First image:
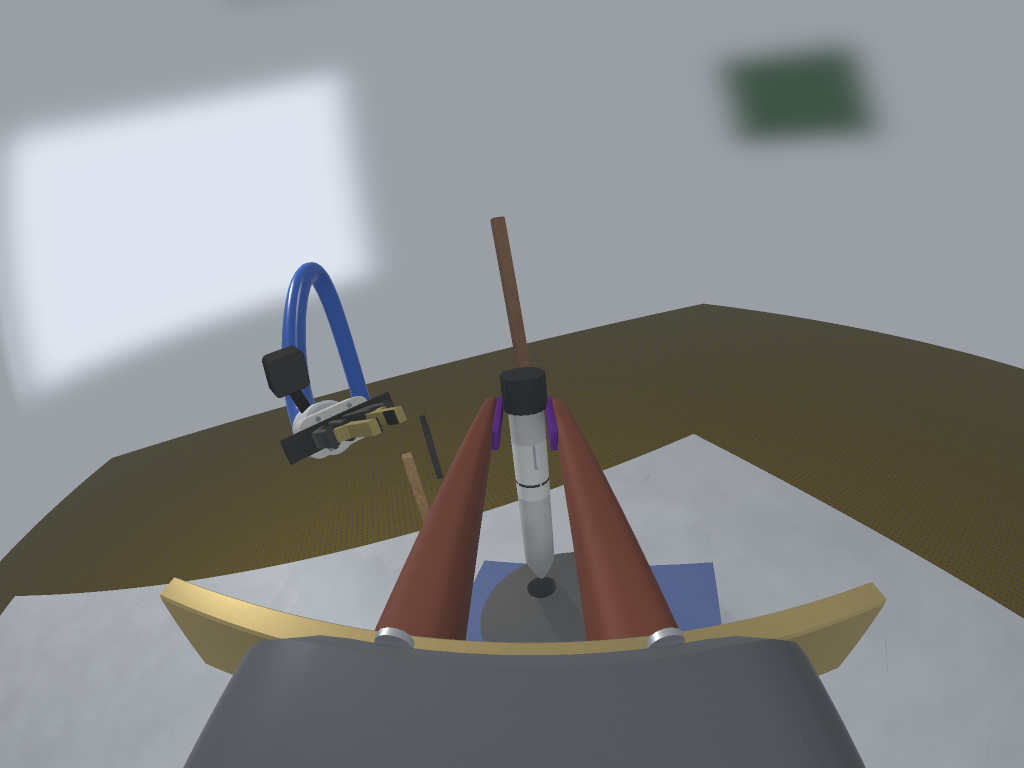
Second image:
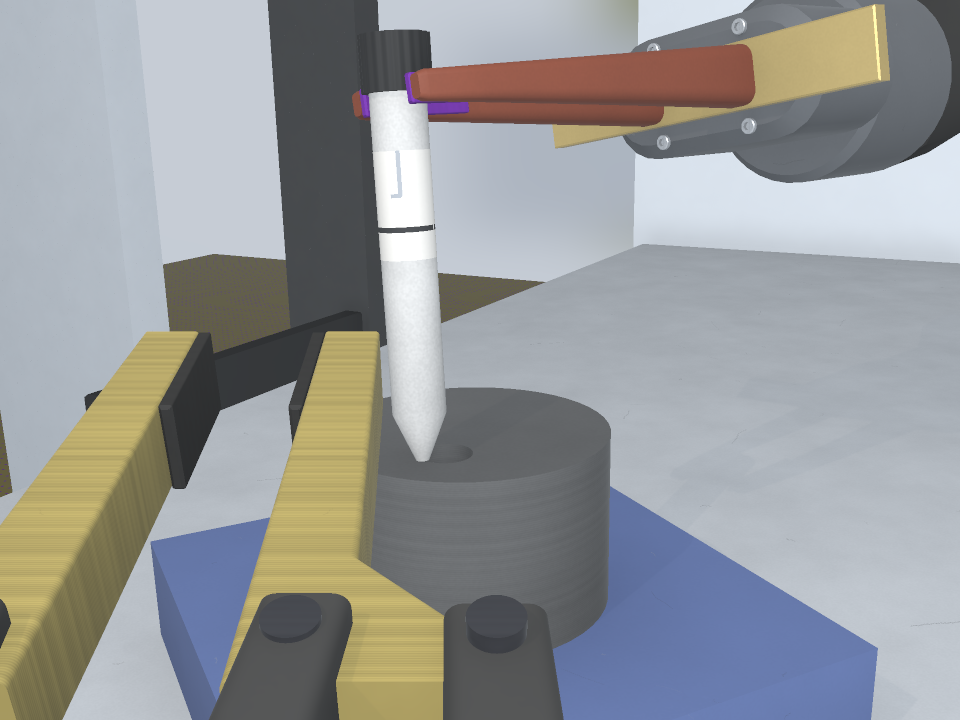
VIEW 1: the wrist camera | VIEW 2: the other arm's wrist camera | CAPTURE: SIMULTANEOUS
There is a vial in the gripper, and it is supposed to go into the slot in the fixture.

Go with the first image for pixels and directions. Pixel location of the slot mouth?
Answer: (541, 587)

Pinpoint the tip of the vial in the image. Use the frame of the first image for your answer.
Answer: (541, 576)

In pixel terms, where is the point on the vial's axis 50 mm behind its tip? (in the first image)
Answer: (534, 499)

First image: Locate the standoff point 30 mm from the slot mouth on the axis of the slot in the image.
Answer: (533, 543)

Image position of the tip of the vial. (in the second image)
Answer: (422, 459)

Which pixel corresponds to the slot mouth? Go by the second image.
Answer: (445, 453)

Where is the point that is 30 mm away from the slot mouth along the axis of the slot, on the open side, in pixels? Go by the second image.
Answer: (442, 346)

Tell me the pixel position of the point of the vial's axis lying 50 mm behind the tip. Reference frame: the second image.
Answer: (409, 273)

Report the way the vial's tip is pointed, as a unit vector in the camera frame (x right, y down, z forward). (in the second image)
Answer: [0.05, 0.98, 0.20]

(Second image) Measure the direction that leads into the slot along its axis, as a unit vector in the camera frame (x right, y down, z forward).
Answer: [0.02, 0.96, 0.26]

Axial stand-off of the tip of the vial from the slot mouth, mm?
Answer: 0.3 mm

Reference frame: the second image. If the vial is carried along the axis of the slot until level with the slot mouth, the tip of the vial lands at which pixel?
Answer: (422, 460)

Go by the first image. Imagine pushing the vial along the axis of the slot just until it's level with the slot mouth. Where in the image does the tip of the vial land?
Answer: (541, 576)

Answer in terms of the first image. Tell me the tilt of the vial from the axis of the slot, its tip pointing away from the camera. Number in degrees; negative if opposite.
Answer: 1.1

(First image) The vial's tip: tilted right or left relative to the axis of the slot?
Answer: left

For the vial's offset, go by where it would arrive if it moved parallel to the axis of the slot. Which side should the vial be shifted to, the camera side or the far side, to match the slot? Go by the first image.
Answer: The camera side, 7.8 mm.

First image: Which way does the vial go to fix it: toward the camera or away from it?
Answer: Toward the camera, 7.8 mm.
